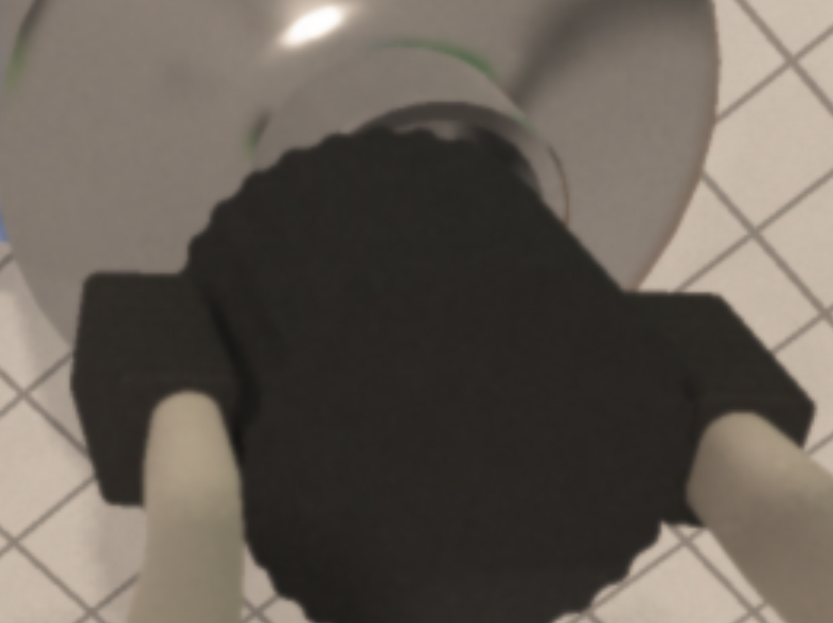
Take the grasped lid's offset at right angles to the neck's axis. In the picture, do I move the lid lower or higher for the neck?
Move it higher in the picture.
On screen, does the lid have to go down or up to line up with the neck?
Up
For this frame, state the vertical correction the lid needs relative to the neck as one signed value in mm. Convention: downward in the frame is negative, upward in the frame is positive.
+1.1 mm
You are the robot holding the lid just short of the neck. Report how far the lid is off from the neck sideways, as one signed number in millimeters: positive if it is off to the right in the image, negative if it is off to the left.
-10.1 mm
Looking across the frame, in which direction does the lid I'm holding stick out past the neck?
To the left.
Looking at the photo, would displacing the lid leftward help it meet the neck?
No
